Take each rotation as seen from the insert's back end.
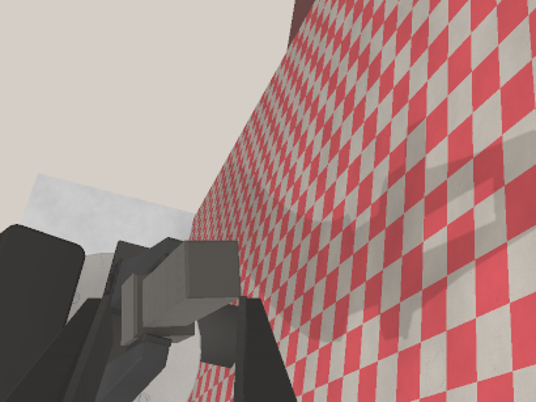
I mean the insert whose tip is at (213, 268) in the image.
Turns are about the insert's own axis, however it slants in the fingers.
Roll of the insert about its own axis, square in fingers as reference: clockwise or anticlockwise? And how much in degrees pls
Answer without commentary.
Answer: clockwise, 15°
